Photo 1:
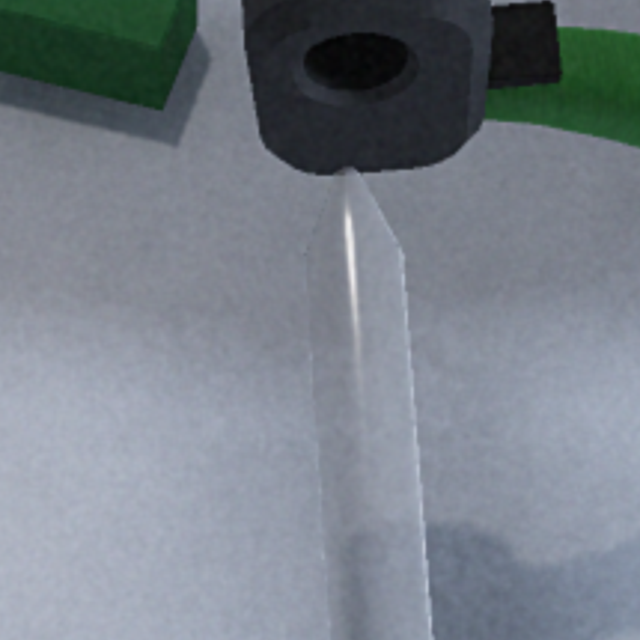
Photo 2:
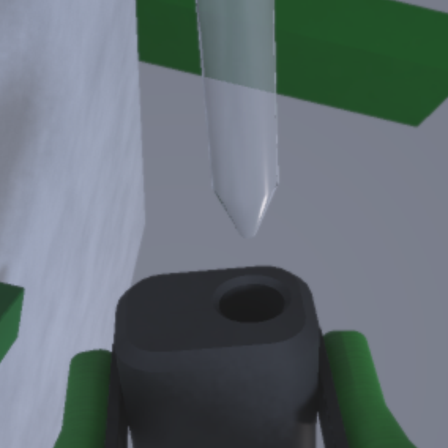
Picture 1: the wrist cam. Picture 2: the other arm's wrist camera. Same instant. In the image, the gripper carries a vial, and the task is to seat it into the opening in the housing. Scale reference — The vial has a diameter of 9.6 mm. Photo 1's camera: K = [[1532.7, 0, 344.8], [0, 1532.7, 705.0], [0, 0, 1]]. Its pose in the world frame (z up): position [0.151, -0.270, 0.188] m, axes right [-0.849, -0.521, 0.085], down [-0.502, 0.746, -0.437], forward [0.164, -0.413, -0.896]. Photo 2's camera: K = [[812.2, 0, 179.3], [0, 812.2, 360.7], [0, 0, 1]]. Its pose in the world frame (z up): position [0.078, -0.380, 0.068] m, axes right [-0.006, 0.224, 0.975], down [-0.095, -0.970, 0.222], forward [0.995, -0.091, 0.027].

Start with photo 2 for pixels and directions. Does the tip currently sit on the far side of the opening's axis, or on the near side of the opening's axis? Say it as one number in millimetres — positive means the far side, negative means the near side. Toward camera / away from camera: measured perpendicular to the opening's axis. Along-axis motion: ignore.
+1.7
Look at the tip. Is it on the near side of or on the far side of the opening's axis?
far side
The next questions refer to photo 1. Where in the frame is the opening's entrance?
(356, 70)
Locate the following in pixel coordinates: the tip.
(347, 174)
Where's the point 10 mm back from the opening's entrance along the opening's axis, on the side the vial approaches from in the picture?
(363, 164)
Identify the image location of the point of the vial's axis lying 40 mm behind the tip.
(375, 571)
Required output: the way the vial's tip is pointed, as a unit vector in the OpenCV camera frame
[-0.07, -0.99, 0.16]
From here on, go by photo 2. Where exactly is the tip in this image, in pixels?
(247, 233)
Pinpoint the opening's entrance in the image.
(251, 298)
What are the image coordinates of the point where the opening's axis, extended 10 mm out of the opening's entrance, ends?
(249, 244)
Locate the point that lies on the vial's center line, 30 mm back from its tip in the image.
(236, 31)
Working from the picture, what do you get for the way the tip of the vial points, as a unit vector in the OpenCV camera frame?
[0.10, 0.75, 0.65]
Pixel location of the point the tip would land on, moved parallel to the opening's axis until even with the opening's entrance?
(250, 291)
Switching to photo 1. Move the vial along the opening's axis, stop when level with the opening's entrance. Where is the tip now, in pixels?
(339, 72)
